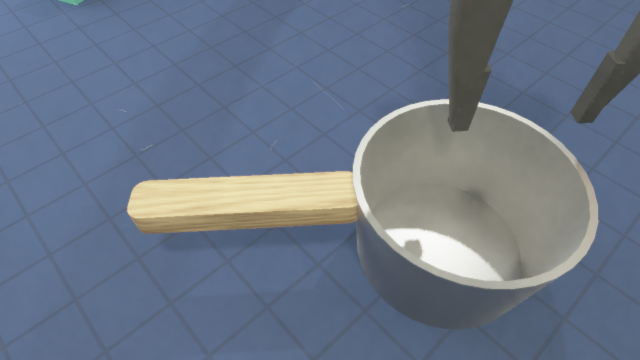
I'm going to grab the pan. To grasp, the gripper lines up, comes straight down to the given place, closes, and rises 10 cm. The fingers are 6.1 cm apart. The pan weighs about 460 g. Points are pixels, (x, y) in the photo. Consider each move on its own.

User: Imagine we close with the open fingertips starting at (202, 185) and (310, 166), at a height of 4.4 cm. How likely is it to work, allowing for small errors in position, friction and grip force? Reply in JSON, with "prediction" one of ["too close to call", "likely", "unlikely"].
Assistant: {"prediction": "unlikely"}

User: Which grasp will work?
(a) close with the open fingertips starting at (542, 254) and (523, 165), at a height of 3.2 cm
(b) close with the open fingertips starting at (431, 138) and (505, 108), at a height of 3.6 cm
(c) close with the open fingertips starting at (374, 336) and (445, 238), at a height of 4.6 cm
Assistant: (c)

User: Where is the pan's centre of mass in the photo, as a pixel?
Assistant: (437, 222)

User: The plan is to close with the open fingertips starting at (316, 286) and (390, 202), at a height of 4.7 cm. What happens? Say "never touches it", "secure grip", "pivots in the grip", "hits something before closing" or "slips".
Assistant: pivots in the grip

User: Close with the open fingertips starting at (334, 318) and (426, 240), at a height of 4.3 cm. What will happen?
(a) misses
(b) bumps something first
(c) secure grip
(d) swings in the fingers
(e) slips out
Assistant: c
